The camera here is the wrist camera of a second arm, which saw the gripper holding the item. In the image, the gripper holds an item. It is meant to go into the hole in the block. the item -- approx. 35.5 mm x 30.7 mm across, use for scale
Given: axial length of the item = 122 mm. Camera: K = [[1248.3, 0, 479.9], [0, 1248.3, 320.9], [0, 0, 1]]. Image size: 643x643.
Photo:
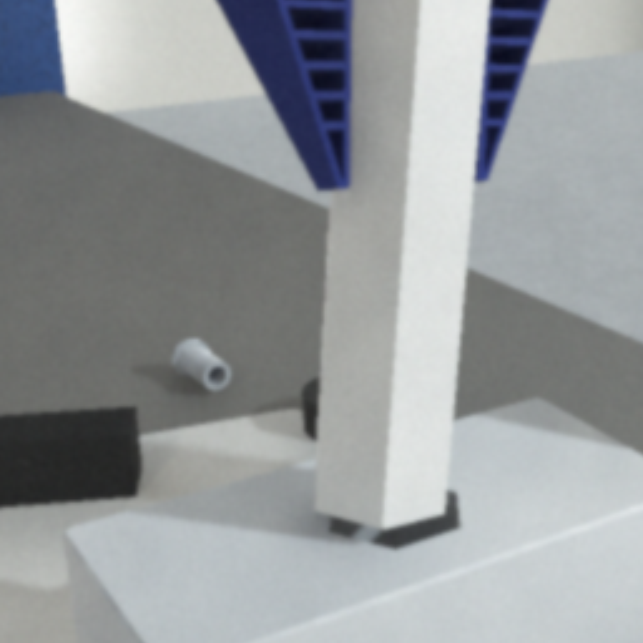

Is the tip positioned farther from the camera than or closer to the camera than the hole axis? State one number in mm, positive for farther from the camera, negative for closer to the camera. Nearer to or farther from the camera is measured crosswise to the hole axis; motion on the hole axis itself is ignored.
+0.4
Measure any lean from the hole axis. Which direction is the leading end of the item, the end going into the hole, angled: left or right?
left
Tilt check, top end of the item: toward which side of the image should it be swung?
Left
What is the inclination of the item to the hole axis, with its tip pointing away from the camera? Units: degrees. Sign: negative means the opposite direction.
-2.9
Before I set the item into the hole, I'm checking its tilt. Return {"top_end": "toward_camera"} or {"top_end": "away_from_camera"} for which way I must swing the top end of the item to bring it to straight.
{"top_end": "toward_camera"}
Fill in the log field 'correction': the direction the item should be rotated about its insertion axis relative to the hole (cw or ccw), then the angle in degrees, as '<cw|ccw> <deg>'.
cw 3.7
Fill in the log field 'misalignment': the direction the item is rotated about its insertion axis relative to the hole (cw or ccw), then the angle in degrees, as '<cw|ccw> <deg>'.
ccw 3.7
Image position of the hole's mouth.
(395,511)
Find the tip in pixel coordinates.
(378,496)
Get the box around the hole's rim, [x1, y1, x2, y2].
[329, 479, 460, 547]
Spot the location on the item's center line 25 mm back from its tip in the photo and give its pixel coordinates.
(385,400)
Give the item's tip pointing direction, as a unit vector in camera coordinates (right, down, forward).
[-0.09, 0.95, 0.29]
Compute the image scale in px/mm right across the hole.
4.1
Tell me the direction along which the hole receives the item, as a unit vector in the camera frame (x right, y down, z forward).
[0.00, 0.94, 0.35]
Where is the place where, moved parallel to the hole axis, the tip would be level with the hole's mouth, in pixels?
(378,511)
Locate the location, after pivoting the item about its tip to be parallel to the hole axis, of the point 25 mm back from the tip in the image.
(375,402)
